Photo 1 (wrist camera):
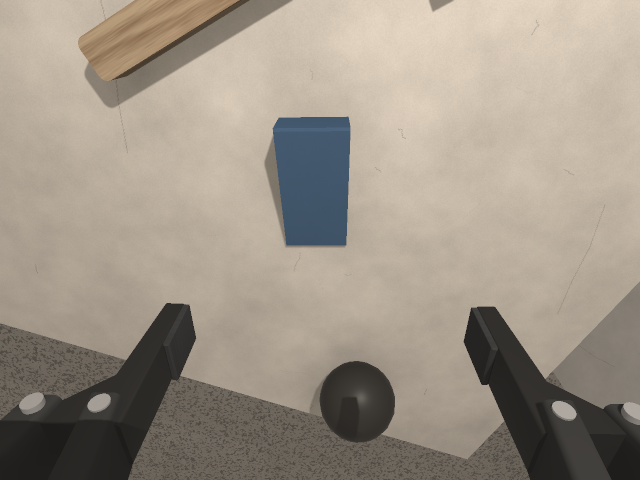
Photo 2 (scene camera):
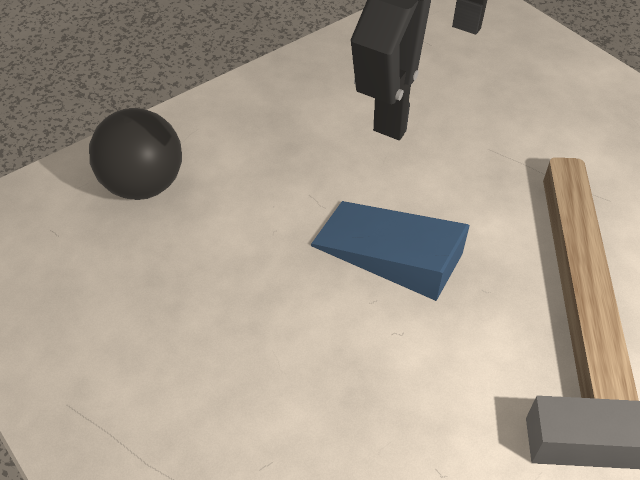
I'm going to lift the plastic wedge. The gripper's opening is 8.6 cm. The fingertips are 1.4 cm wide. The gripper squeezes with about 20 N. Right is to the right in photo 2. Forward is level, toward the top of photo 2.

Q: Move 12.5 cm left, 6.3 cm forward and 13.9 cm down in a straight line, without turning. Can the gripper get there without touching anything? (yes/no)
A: yes
